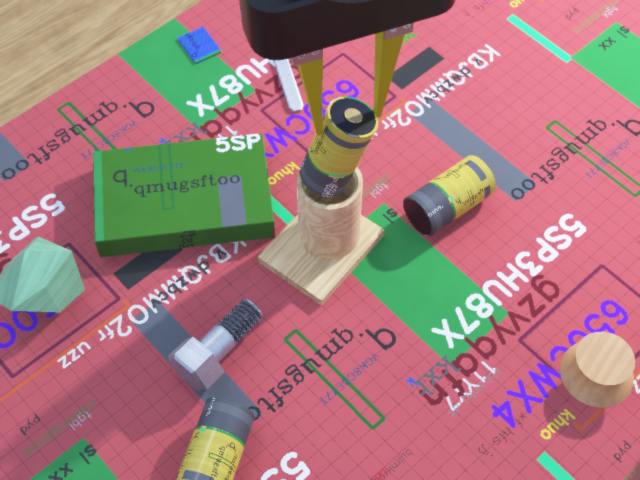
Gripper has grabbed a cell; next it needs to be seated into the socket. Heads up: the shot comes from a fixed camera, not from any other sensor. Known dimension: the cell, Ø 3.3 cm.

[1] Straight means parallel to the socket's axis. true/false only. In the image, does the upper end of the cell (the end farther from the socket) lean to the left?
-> false

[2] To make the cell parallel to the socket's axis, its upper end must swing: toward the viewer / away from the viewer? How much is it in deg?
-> Toward, 4 degrees

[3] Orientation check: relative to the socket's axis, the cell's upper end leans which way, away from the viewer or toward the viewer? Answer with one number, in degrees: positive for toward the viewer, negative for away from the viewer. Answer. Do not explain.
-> -4

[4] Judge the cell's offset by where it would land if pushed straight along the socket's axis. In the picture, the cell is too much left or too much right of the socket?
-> Too much left

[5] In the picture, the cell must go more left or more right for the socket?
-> More right

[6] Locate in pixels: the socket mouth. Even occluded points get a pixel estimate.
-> [329, 181]

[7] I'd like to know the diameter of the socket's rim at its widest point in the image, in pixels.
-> 51 px

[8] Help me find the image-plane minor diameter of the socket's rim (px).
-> 42 px

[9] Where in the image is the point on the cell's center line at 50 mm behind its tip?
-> [347, 128]

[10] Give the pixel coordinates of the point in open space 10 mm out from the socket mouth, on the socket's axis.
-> [329, 172]

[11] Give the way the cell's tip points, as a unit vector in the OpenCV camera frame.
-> [-0.30, 0.56, 0.77]

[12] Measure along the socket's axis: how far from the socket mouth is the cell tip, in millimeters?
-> 5 mm

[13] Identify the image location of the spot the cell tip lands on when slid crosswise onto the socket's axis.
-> [329, 177]

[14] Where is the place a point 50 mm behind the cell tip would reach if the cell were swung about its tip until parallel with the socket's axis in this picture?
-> [323, 130]

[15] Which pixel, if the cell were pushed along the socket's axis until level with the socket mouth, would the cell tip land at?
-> [323, 181]

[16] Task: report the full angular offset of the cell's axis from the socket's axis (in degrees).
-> 18 degrees
